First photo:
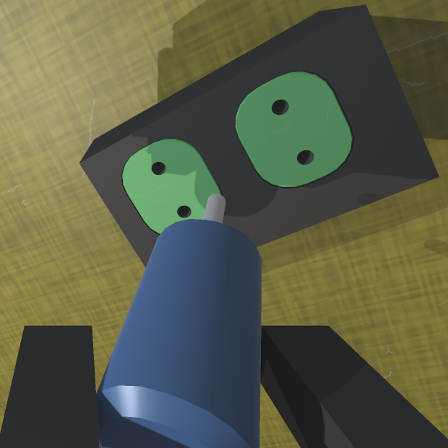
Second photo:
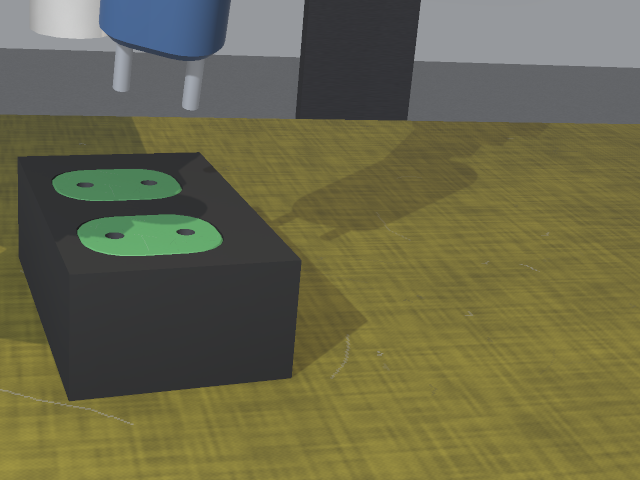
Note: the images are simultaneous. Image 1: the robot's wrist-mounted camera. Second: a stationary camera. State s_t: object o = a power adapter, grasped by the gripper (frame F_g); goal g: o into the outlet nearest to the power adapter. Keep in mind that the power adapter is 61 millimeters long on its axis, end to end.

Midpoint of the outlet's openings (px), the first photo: x=171, y=190
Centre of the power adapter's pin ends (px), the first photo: x=212, y=230
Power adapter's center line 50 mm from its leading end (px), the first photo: x=178, y=404
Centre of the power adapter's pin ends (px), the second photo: x=155, y=98
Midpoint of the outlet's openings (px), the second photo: x=150, y=233
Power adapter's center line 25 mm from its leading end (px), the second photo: x=164, y=9
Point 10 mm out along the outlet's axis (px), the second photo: x=151, y=197
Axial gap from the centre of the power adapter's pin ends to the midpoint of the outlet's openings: 33.8 mm
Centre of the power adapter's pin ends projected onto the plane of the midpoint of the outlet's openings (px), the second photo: x=151, y=220
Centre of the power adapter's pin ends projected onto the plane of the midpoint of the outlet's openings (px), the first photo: x=200, y=183
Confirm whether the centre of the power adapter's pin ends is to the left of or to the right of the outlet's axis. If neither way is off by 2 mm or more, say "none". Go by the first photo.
Right
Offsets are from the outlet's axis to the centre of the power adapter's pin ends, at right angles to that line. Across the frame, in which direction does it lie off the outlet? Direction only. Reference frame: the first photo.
right
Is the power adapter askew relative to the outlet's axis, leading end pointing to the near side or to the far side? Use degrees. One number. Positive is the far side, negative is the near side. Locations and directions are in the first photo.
-5
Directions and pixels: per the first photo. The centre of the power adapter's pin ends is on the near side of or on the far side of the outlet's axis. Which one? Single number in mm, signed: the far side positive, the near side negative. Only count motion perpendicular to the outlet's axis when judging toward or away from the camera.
-0.9
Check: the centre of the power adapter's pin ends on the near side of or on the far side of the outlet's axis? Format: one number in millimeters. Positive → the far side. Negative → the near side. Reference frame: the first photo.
-0.9
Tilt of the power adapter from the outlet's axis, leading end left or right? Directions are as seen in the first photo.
Right
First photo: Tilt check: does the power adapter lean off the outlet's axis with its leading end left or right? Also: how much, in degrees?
Right, 14°
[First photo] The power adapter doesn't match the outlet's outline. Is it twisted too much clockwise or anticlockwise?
clockwise
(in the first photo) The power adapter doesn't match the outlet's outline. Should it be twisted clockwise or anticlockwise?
anticlockwise
